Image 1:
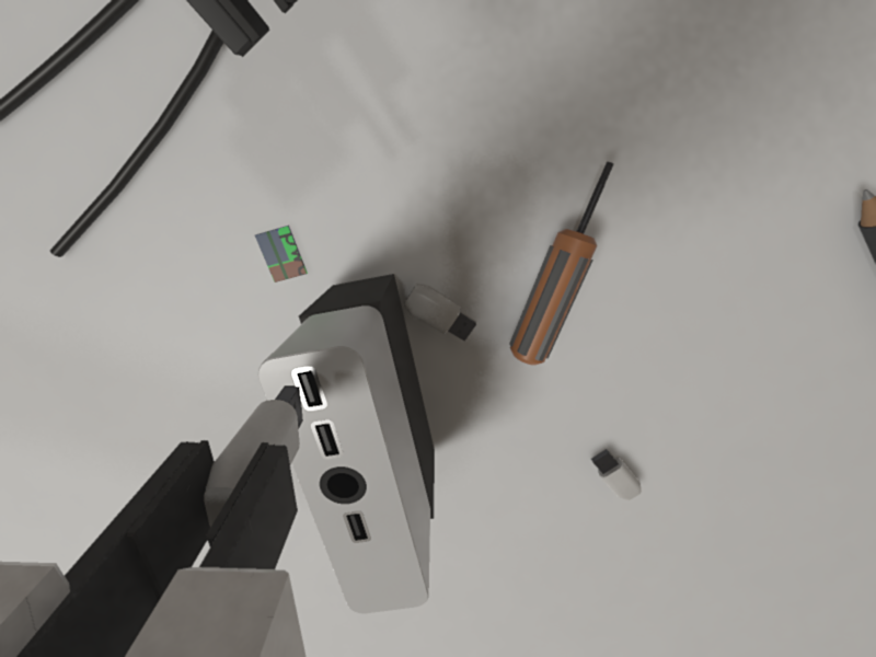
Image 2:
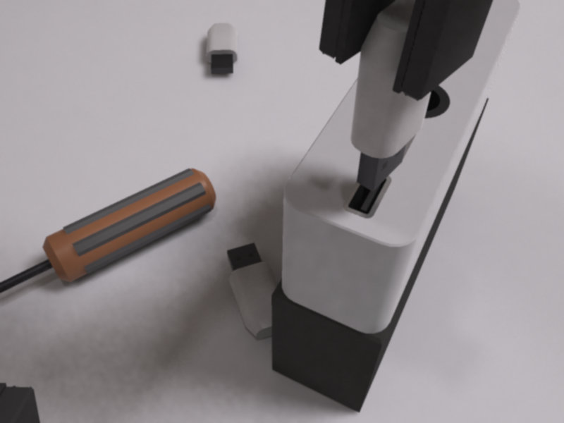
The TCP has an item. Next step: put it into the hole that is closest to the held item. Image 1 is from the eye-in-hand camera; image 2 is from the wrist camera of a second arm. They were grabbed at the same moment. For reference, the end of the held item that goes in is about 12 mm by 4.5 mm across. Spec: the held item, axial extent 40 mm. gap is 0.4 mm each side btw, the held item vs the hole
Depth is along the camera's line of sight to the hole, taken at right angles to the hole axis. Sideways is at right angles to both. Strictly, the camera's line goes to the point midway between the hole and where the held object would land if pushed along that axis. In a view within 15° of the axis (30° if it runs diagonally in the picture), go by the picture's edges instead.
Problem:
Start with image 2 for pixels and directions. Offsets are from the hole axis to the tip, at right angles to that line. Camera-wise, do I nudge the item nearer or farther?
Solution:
farther

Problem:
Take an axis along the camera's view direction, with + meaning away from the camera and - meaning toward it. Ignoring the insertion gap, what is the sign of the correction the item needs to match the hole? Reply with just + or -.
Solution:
+

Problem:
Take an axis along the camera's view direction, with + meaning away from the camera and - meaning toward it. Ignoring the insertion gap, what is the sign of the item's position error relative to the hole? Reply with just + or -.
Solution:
-

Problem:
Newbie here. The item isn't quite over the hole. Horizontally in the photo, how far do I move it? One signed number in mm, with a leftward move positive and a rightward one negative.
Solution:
+1.7 mm

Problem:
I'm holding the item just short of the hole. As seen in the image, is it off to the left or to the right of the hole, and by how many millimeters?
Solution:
To the right, 1.7 mm

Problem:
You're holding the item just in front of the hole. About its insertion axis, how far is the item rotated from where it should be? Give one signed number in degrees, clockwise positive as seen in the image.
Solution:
+13°

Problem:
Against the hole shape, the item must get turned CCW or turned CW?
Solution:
CCW

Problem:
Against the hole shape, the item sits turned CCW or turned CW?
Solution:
CW
